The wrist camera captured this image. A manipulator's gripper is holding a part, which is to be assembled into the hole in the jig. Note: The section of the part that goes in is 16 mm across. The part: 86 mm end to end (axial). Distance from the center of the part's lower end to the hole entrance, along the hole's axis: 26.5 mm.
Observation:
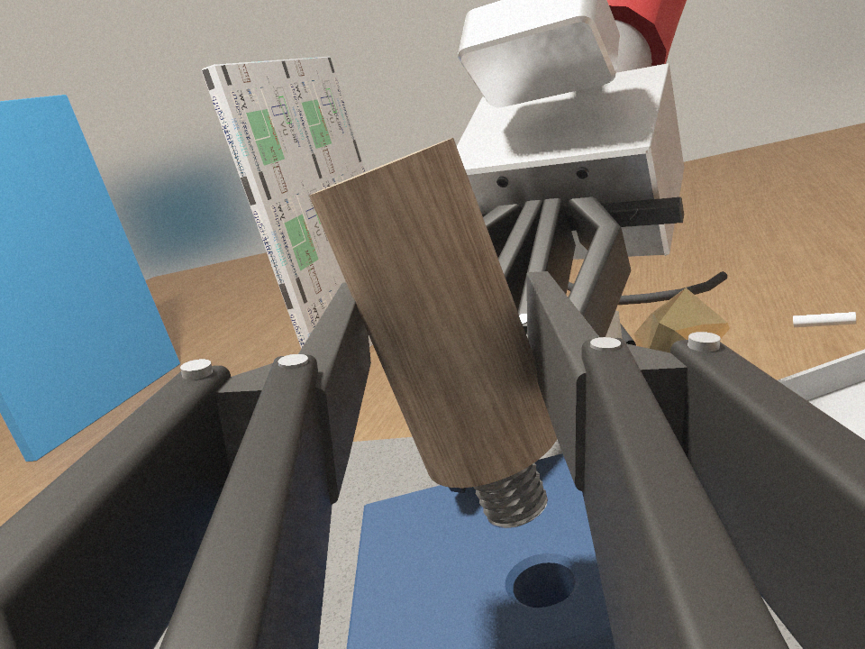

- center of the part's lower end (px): (517, 508)
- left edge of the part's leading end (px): (489, 519)
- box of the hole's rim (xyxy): [511, 557, 573, 602]
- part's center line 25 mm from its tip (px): (481, 419)
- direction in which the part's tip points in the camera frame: [0.36, 0.90, 0.25]
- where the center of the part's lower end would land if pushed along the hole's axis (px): (541, 596)
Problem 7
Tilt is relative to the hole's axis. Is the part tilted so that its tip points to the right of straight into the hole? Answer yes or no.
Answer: yes
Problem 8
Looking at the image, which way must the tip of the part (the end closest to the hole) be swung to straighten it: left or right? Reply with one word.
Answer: left
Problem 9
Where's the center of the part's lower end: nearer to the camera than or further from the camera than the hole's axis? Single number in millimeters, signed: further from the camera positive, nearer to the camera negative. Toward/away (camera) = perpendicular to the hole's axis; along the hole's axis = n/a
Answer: -6.1
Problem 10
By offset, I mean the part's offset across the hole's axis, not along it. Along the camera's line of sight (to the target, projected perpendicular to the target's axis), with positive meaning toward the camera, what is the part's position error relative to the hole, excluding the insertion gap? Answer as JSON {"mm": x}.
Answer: {"mm": 6.1}
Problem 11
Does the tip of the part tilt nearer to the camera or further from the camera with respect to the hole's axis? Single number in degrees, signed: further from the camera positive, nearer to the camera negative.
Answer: -3
